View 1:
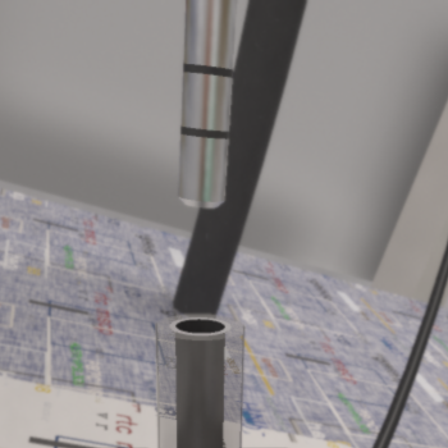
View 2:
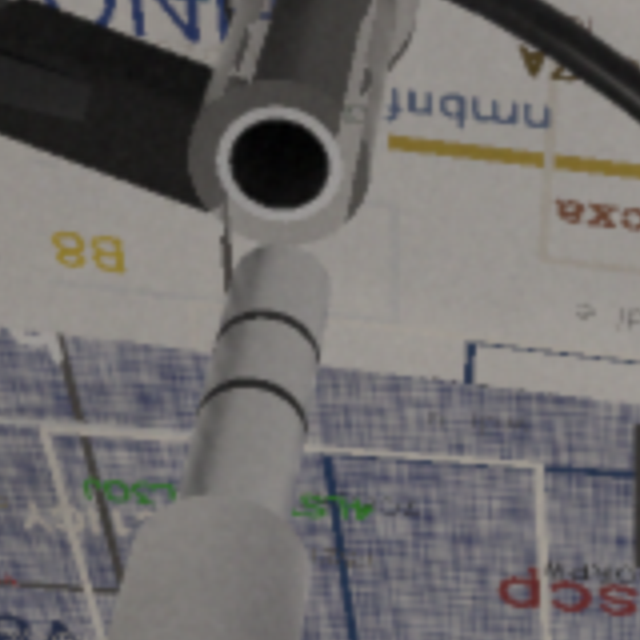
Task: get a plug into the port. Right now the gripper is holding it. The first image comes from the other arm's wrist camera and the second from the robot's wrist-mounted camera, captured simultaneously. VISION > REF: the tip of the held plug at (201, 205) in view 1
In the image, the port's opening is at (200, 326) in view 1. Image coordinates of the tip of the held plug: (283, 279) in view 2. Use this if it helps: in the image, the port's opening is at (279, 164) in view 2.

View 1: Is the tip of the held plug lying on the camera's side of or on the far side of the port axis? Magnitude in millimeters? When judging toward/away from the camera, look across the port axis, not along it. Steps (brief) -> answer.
View 1: leading end at (201, 205), port at (200, 326)
View 2: leading end at (283, 279), port at (279, 164)
Let g be the gap along the axis, d the offset away from view 1's camera, and s the offset to the right in view 1
s ≈ 0.0 mm
In view 1 it looks 16.6 mm out along the axis: 0.95 g + 0.3 d = 16.6
In view 2 it looks 2.0 mm across the axis (right is positive): 1.0 d + 0.1 s = 2.0
Solving: g = 16.8 mm, d = 2.0 mm
So: 2.0 mm to the far side
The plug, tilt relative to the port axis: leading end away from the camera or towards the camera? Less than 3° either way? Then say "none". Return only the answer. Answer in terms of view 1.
none
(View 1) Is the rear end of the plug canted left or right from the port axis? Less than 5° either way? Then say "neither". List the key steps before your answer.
Leading end at (201, 205)
20 mm back along its center line: (209, 45)
If it were straight, that would be at (201, 44)
The difference has a component of 7.7 px right
At about 7.96 px/mm, that's 7.7 / 7.96 = 1.0 mm
Its rear end leans asin(1.0 / 20) = 3° that way, so its leading end points left
So: neither
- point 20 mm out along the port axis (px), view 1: (200, 182)
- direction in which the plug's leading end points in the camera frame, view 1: [-0.11, 0.93, 0.36]
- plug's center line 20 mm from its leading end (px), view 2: (244, 459)
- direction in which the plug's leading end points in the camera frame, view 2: [-0.01, -0.55, 0.83]
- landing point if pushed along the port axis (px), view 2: (308, 169)
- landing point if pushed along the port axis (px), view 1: (200, 322)
